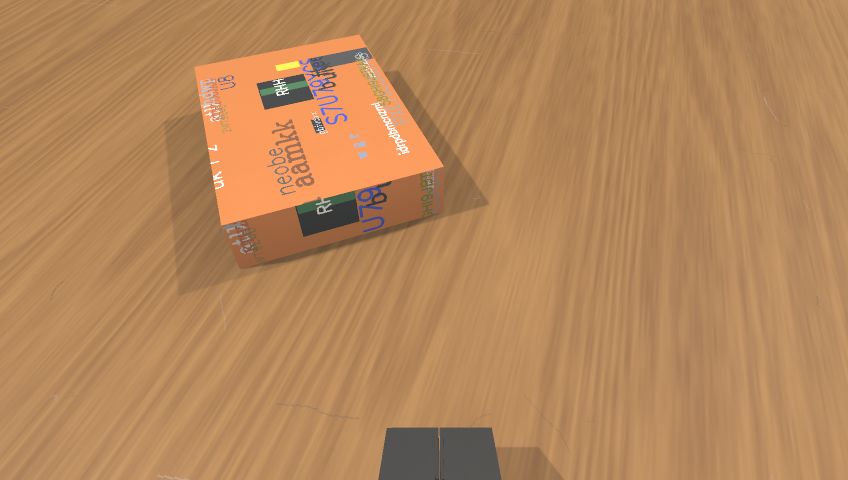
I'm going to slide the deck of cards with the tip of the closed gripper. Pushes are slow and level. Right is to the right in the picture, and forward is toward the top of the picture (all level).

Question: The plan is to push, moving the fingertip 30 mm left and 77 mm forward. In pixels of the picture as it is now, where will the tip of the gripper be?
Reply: [333, 196]

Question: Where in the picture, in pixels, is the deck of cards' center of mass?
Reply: [308, 133]

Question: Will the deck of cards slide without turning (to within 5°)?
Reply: Yes.
